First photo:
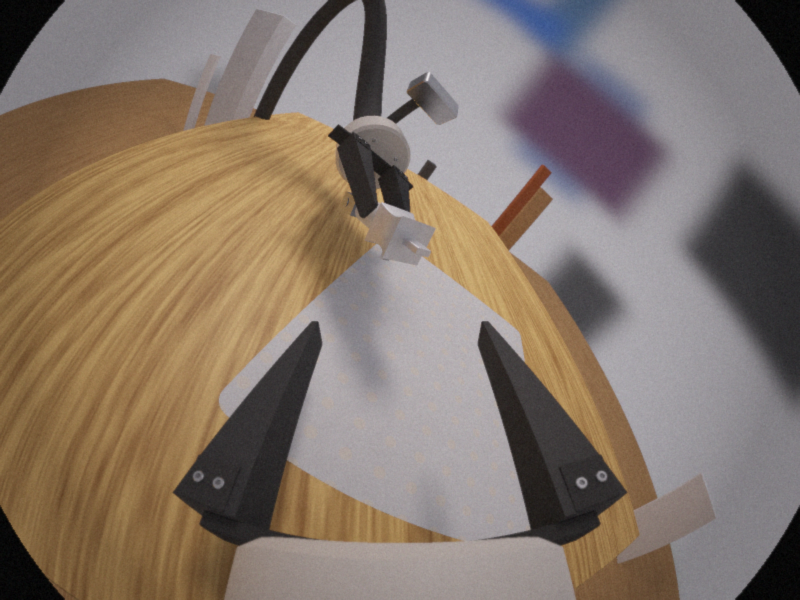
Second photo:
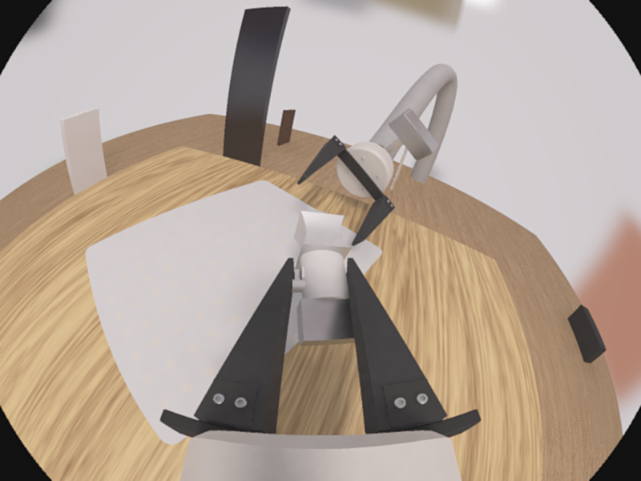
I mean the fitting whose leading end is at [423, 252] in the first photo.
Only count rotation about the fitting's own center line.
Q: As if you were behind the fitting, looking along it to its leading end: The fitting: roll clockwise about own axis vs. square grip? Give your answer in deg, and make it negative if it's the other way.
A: +15
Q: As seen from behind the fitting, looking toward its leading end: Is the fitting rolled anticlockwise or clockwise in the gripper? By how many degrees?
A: 15 degrees clockwise
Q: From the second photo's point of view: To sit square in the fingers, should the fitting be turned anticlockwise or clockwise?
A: anticlockwise
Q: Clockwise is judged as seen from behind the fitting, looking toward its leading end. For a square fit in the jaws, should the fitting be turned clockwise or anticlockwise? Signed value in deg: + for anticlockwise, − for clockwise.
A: +15
